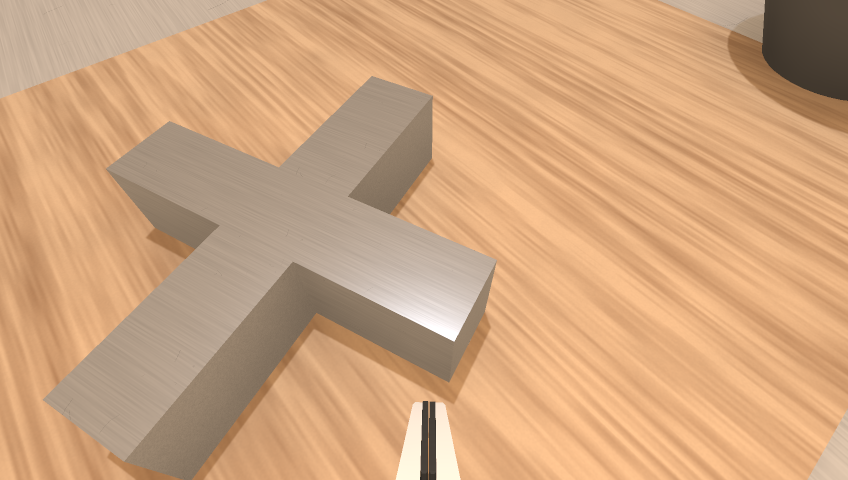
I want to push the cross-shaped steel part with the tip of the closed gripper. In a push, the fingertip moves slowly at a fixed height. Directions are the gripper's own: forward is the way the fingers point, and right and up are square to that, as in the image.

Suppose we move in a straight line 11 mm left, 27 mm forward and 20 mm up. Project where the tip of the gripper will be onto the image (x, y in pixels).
[392, 293]

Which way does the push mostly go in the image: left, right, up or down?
up

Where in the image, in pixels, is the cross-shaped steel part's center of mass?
[297, 241]

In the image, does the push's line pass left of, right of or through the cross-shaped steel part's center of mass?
Right of it

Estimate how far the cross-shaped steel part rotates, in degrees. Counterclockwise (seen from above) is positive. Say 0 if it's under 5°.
10
